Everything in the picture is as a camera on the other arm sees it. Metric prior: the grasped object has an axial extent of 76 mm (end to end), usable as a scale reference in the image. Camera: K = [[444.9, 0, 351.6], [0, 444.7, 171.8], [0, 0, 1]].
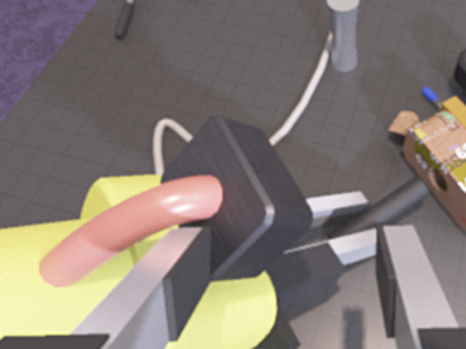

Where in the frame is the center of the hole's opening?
x=438, y=180

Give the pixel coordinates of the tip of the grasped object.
x=424, y=184

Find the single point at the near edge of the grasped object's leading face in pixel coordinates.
x=426, y=183

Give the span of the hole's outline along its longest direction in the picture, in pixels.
26

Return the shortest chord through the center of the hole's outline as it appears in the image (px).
11

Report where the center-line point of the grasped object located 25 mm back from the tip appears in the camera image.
x=394, y=204

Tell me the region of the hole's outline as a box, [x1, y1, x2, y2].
[429, 169, 446, 191]

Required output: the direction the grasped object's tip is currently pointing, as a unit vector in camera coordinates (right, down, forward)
[0.83, -0.54, 0.14]

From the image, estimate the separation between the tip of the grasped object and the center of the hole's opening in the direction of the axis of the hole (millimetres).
9.1

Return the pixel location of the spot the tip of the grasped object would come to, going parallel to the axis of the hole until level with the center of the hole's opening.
x=434, y=178

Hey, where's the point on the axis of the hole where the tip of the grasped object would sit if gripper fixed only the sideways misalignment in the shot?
x=427, y=186

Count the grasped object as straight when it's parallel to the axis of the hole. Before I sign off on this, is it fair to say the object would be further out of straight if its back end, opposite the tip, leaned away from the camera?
Yes

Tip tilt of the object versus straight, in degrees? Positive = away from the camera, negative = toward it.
-8°

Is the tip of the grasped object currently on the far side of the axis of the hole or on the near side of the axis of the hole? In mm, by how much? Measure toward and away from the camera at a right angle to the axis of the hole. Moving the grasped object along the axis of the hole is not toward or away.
Can't tell exactly from this view: probably between 4.0 mm to the near side and 6.0 mm to the far side. A closer look or another angle would help.

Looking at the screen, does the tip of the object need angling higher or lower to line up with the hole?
Lower

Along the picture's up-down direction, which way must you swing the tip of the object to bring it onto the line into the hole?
Downward
